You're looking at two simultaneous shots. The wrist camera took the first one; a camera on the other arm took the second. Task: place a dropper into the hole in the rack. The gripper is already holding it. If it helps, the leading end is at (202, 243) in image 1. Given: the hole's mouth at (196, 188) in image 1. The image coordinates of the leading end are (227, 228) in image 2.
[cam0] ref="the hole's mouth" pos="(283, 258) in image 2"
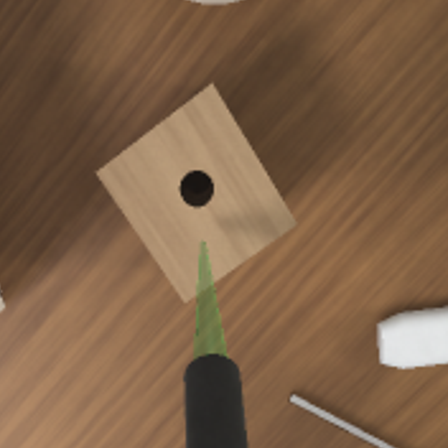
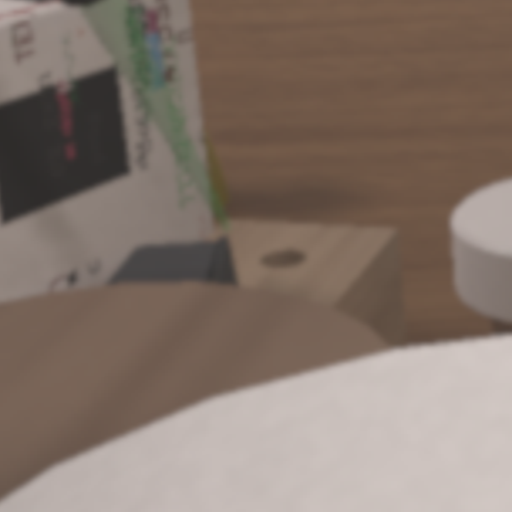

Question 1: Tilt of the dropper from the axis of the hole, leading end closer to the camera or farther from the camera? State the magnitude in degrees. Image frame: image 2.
farther, 14 degrees
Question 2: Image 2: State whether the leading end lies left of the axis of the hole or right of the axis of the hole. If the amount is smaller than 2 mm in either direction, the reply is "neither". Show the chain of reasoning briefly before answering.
Leading end at (227, 228), hole at (283, 258)
Gap along the axis ≈ 8.6 mm
Pushed straight in, it lands at (233, 279)
Its miss has a component of 52.4 px left
Scale that way ≈ 6.36 px/mm
Offset = 52.4 / 6.36 = 8.2 mm
Answer: left
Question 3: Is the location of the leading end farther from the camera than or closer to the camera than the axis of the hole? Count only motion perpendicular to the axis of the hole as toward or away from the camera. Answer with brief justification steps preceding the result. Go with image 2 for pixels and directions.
Leading end at (227, 228), hole at (283, 258)
Gap along the axis ≈ 8.6 mm
Pushed straight in, it lands at (233, 279)
Its miss has a component of 15.2 px closer to the camera
Scale that way ≈ 2.37 px/mm
Offset = 15.2 / 2.37 = 6.4 mm
Answer: closer
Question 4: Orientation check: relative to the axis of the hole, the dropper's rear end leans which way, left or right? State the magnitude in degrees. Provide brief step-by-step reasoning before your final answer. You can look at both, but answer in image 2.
Leading end at (227, 228)
30 mm back along its center line: (143, 76)
If it were straight, that would be at (207, 42)
The difference has a component of 66.1 px left
At about 6.87 px/mm, that's 66.1 / 6.87 = 9.6 mm
Its rear end leans asin(9.6 / 30) = 19° that way, so its leading end points right
Answer: left, 19 degrees
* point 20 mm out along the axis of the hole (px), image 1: (196, 195)
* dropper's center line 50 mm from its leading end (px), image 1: (213, 389)
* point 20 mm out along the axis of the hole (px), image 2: (272, 141)
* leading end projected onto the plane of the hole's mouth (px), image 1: (202, 238)
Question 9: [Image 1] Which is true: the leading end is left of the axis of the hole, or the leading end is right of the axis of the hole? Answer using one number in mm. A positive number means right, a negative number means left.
1.2
